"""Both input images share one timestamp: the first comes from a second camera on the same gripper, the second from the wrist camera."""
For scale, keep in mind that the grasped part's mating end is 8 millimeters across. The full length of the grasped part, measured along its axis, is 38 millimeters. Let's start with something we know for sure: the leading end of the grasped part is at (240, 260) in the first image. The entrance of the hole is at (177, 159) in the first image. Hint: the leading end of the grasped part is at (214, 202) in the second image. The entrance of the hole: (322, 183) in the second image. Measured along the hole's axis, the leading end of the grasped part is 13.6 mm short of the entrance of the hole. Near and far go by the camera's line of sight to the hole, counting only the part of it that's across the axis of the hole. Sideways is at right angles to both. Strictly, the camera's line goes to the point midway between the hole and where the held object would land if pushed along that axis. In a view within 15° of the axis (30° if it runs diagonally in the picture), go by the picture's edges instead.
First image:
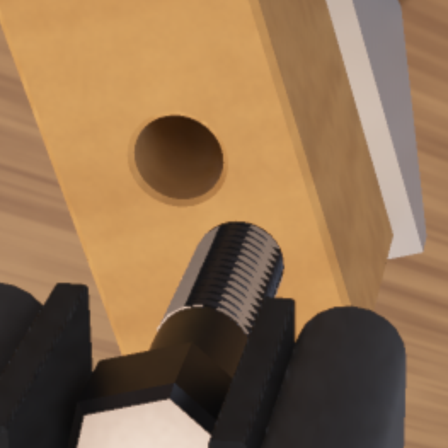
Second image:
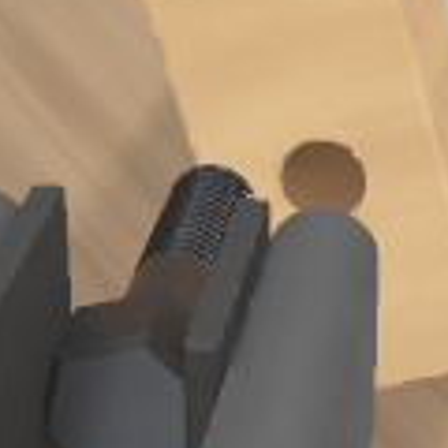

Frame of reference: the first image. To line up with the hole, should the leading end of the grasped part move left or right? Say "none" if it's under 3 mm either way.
left

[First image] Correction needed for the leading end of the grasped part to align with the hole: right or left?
left
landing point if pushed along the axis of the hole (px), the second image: (238, 142)
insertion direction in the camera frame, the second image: [0.03, -0.47, 0.88]
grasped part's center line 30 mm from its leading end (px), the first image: (172, 423)
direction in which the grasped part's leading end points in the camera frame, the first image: [0.03, -0.47, 0.88]
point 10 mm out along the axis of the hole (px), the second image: (309, 227)
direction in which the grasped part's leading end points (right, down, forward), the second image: [0.03, -0.47, 0.88]
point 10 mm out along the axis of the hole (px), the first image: (155, 200)
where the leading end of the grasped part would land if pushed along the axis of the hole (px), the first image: (265, 202)

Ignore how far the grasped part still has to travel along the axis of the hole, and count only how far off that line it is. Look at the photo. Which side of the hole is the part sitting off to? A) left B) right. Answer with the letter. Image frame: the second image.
A
